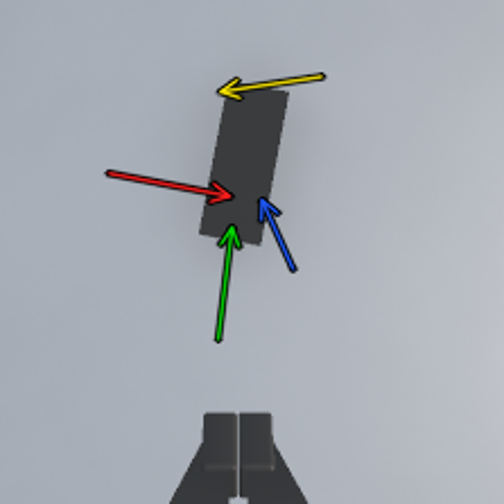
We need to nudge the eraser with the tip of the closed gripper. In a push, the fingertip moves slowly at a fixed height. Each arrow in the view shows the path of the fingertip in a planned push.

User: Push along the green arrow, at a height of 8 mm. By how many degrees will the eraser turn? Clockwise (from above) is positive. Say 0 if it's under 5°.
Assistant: 0
